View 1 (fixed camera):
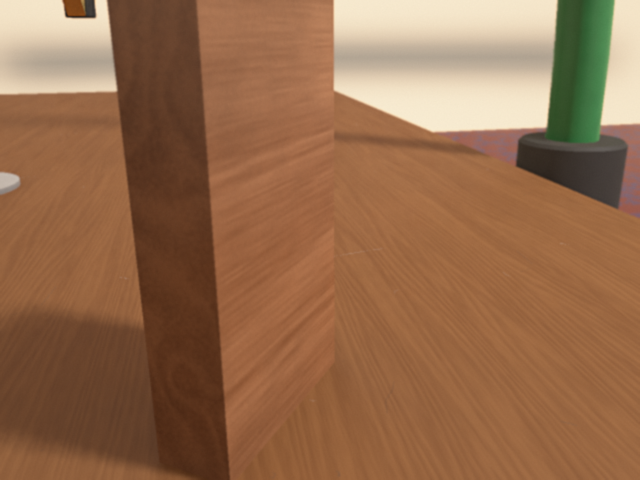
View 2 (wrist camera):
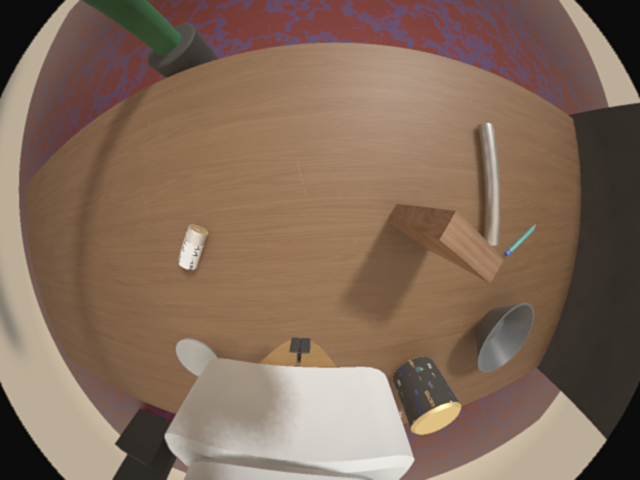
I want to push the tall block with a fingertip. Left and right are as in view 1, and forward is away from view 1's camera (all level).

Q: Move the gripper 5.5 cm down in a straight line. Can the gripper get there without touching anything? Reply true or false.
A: true
